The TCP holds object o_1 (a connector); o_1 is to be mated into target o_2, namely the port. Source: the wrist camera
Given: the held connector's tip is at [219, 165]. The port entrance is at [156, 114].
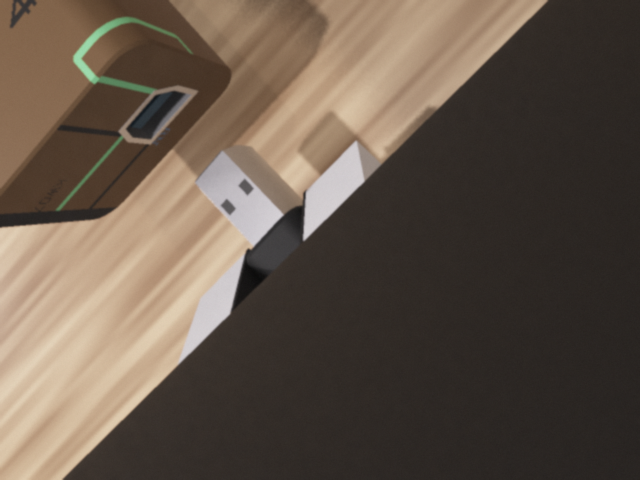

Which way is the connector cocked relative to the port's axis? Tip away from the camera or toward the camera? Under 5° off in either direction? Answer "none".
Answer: none
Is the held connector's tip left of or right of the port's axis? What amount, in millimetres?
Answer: Right, 2 mm
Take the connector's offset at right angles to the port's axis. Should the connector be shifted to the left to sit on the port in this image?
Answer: Yes
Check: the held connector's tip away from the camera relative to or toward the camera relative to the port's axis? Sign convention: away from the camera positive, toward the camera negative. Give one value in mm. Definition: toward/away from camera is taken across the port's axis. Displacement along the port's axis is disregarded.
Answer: +5
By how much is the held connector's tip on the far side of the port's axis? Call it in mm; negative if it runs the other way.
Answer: +5
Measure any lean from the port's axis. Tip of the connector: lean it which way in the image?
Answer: Right
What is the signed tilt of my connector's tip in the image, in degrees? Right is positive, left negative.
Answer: -2°
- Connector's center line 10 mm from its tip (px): [270, 219]
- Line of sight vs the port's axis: 66°
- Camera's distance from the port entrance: 9.3 cm
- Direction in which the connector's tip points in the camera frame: [-0.68, -0.71, 0.16]
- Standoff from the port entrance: 9 mm
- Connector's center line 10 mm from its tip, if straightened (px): [268, 222]
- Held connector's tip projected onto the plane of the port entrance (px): [177, 117]
